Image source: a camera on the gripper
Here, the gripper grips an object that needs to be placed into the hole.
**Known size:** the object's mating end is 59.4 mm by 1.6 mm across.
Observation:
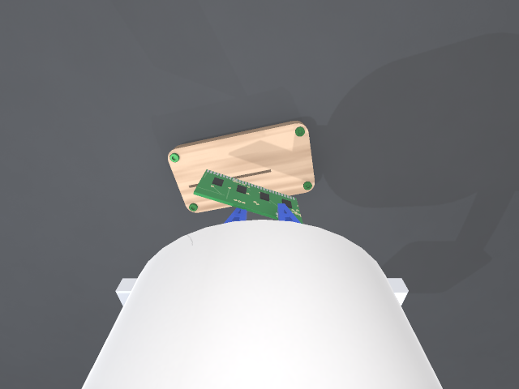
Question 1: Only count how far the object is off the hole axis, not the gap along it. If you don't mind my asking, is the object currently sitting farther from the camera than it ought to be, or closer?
closer
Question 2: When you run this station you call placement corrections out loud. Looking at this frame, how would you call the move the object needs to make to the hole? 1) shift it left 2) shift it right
1
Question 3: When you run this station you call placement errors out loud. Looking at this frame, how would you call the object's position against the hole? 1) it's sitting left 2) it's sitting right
2
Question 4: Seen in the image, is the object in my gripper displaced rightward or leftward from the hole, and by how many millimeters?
Rightward, 15.6 mm
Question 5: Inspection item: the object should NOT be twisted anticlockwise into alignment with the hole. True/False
False
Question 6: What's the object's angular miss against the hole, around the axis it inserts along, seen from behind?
31 degrees clockwise
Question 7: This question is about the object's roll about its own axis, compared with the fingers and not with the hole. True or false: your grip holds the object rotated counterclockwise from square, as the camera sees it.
False
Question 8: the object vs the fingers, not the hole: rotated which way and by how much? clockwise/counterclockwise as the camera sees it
clockwise, 19°
